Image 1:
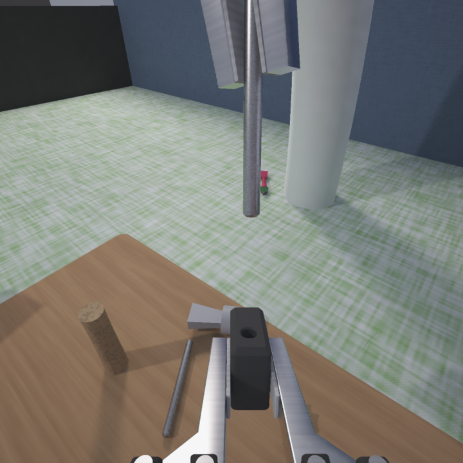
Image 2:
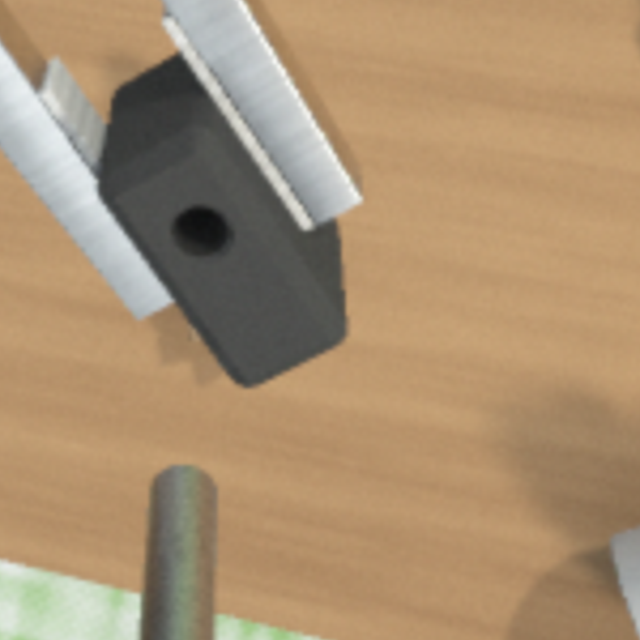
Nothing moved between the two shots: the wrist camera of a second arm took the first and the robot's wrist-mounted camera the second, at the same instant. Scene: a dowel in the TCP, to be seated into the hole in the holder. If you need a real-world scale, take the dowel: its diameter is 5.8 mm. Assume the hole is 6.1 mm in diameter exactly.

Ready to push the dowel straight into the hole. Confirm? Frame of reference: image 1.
Yes. It's lined up and straight, so push it straight in.
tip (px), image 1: [251, 216]
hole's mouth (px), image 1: [249, 332]
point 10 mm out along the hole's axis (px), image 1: [249, 308]
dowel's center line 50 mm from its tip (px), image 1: [253, 51]
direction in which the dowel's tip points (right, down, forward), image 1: [0.01, 0.97, 0.25]
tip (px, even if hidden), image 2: [184, 486]
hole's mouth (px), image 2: [199, 235]
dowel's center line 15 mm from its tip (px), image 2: [178, 600]
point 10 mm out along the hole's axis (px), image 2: [196, 281]
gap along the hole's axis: 45.4 mm
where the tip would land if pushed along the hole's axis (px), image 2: [199, 234]
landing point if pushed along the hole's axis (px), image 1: [248, 332]
